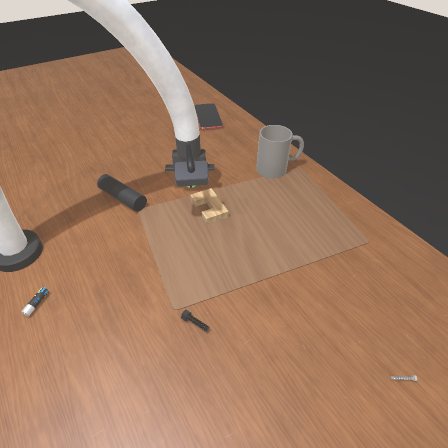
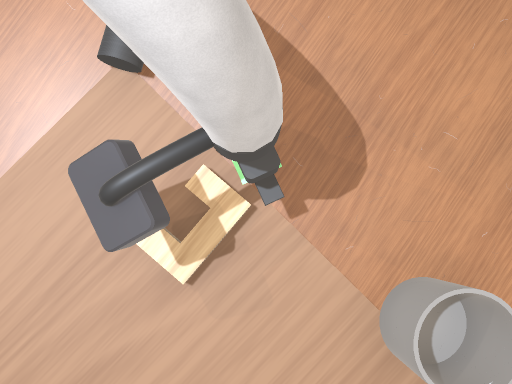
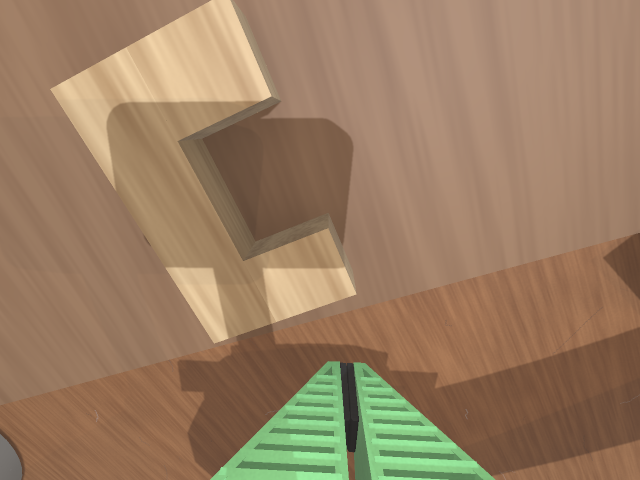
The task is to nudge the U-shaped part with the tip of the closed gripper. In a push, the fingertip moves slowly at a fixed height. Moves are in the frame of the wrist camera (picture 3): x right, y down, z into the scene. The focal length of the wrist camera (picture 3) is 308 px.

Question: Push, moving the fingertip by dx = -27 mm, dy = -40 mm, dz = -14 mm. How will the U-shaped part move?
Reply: It slides along with almost no turn.

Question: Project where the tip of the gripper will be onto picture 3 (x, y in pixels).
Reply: (265, 272)

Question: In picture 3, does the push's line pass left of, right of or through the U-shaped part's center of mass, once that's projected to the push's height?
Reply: Through it

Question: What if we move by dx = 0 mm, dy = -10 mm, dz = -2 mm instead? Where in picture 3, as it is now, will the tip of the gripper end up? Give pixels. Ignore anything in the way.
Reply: (345, 351)

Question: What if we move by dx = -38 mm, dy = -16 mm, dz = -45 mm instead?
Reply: (191, 392)

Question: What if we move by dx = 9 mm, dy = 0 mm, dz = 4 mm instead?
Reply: (368, 372)

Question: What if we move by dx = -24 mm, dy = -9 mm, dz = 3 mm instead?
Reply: (282, 350)
